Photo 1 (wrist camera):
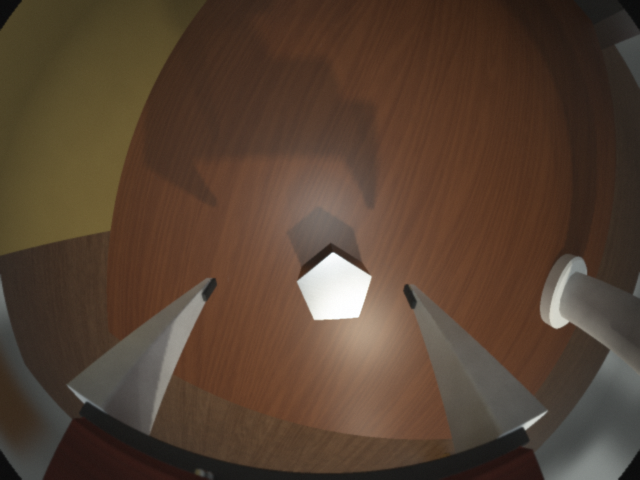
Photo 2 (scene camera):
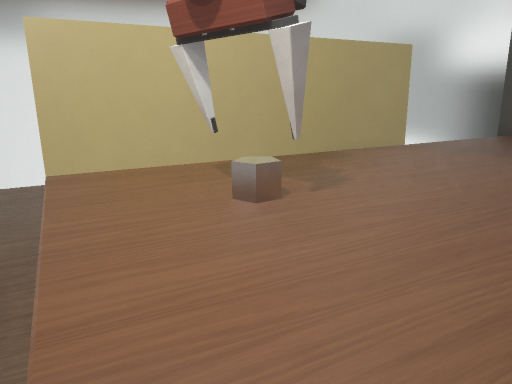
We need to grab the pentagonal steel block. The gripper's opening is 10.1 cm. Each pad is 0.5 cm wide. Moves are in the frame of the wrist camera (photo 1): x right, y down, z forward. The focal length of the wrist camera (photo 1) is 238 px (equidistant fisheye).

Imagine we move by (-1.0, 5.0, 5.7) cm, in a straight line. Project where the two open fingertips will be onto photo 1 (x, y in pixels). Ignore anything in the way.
(239, 329) and (363, 334)

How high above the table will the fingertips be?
0.7 cm

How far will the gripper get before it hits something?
All the way

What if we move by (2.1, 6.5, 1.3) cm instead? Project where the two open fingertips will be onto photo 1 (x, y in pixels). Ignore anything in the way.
(265, 375) and (417, 374)

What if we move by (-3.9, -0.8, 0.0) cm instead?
(161, 263) and (331, 273)
